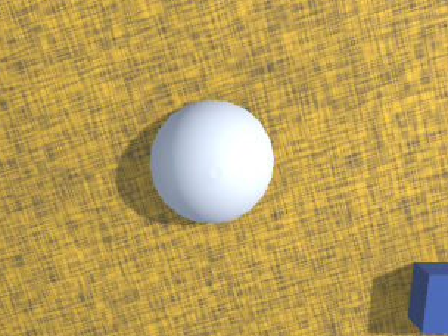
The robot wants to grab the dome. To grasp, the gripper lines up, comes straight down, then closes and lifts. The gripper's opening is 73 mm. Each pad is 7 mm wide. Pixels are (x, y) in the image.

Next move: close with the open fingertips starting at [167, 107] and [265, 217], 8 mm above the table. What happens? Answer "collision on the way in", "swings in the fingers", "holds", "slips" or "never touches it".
holds
